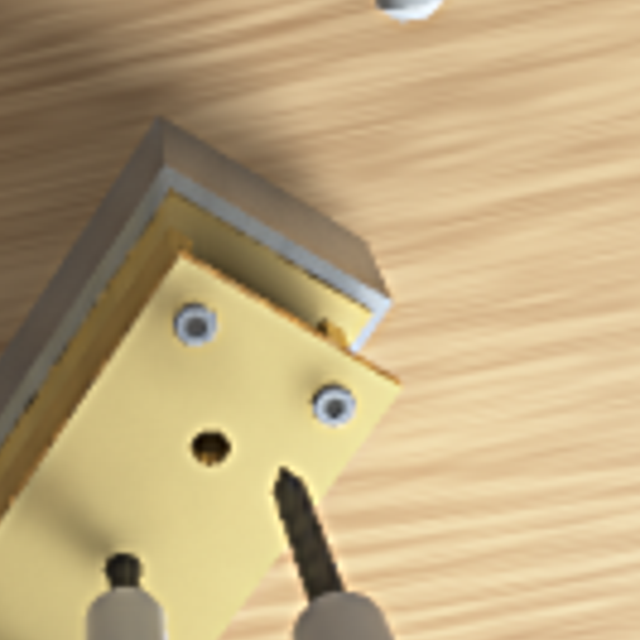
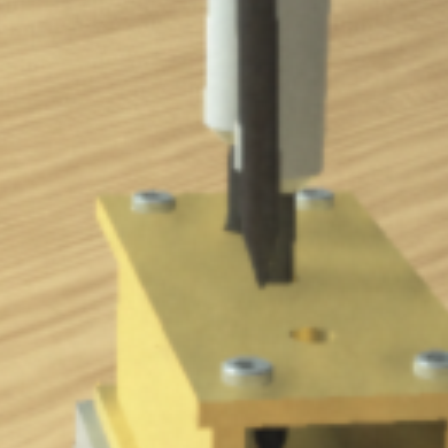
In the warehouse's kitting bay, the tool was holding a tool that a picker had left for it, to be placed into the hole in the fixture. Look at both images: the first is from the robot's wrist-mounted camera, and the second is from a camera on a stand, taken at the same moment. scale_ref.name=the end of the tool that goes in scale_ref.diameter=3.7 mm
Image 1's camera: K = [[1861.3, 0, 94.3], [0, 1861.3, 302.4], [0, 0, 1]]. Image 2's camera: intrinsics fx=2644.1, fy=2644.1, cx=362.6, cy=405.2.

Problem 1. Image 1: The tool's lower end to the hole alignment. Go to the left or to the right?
left
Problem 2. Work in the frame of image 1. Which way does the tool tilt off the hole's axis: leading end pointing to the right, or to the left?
left
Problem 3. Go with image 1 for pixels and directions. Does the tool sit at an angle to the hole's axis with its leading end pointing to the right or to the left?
left
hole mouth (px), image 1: (210, 447)
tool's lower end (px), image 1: (281, 468)
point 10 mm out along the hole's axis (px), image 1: (216, 487)
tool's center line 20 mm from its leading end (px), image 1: (313, 557)
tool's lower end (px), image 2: (261, 287)
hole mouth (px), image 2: (312, 335)
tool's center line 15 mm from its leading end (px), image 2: (259, 132)
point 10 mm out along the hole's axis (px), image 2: (316, 234)
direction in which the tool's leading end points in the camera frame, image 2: [0.00, 0.93, 0.38]
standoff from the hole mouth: 6.3 mm
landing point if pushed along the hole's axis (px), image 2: (259, 351)
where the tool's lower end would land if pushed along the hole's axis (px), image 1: (276, 443)
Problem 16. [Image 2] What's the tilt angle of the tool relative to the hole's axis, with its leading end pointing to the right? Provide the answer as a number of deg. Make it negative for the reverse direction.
3
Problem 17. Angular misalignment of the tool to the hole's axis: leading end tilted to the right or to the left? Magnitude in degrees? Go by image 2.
right, 3°
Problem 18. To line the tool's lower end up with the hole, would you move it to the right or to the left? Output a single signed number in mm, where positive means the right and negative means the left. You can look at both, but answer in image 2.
5.0
